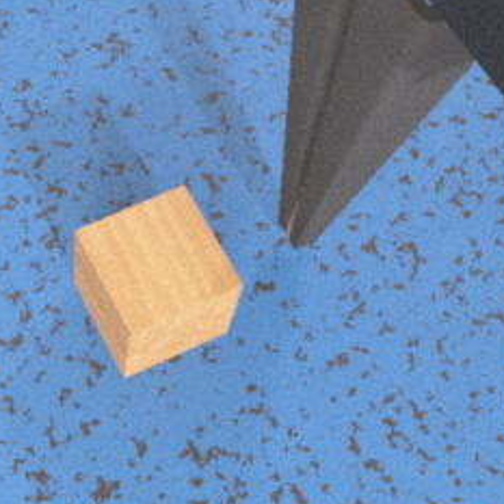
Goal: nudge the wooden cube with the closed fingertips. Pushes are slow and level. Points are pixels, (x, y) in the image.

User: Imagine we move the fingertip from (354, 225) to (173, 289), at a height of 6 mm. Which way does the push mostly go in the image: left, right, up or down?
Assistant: left

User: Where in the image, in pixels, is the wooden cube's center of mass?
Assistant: (153, 283)

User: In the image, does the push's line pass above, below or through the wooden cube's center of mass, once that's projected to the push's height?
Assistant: Through it

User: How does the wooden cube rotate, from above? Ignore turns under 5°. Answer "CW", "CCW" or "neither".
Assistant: neither
